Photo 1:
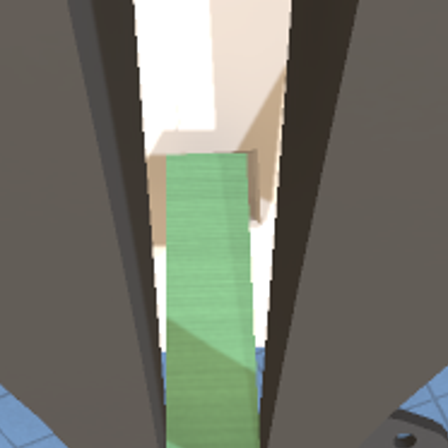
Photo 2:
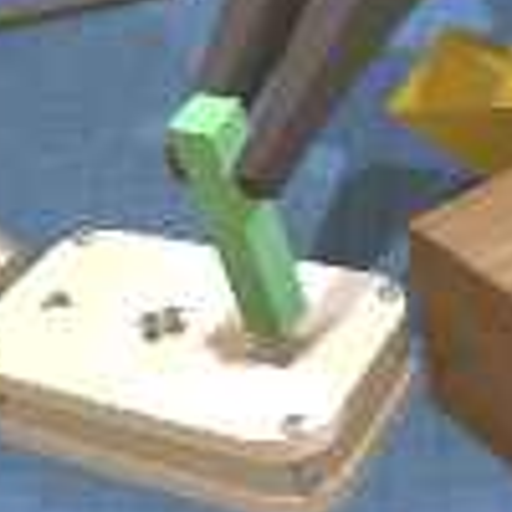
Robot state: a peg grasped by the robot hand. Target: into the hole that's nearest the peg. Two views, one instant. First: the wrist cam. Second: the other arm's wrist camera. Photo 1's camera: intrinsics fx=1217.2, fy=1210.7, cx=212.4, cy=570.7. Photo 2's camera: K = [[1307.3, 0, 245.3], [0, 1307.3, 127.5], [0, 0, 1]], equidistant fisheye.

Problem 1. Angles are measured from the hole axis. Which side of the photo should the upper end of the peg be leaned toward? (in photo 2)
The right.
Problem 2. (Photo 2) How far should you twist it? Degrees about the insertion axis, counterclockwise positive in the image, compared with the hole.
+4
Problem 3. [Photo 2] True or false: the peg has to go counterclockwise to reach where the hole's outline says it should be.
True.
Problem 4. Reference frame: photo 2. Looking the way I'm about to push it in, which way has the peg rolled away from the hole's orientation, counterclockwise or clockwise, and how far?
Clockwise, 4°.
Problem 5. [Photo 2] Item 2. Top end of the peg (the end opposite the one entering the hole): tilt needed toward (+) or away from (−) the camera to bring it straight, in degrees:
-9°
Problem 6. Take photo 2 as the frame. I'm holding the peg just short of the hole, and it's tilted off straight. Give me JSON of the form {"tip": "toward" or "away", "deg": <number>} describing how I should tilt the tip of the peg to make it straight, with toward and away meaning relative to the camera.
{"tip": "toward", "deg": 9}
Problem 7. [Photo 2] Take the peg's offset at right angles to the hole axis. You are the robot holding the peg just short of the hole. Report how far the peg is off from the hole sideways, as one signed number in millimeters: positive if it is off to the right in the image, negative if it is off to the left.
+1.5 mm
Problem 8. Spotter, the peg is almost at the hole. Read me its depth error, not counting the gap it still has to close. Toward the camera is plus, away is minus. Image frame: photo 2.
-3.6 mm
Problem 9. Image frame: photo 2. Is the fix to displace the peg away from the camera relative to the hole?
No
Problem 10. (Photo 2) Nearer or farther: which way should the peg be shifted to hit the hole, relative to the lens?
Nearer
